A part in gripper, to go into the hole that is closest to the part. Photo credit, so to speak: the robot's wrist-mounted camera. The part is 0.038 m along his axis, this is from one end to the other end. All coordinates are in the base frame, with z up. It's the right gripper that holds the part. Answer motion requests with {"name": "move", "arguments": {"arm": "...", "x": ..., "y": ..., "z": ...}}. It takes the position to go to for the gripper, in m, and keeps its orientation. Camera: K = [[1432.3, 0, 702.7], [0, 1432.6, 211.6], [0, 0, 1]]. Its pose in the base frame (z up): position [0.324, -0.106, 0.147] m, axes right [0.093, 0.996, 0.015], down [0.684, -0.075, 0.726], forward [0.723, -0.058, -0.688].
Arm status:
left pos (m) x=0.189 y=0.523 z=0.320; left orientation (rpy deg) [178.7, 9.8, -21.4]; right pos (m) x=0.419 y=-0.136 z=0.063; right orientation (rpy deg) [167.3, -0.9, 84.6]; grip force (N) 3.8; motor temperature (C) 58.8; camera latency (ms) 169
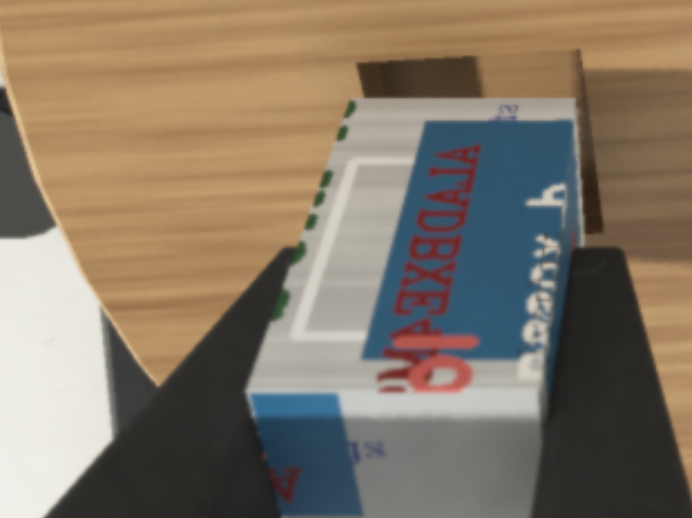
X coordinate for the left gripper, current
0.189
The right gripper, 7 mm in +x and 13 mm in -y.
{"name": "move", "arguments": {"arm": "right", "x": 0.426, "y": -0.149, "z": 0.063}}
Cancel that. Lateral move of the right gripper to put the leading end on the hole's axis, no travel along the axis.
{"name": "move", "arguments": {"arm": "right", "x": 0.419, "y": -0.136, "z": 0.063}}
